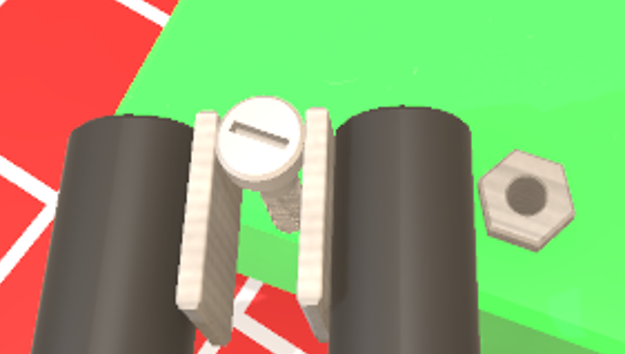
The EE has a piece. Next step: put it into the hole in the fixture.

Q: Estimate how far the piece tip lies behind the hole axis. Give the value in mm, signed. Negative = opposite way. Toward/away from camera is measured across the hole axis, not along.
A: -3.8
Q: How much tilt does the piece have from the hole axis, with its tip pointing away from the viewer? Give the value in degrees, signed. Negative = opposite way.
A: +2
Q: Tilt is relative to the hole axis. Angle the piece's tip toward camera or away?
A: toward
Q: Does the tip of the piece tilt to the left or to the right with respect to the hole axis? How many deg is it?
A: 1 deg right
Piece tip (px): (291, 214)
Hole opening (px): (526, 194)
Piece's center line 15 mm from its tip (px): (269, 160)
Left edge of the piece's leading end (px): (271, 215)
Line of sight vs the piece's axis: 19 deg
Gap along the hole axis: 8.0 mm
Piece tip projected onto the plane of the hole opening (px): (298, 240)
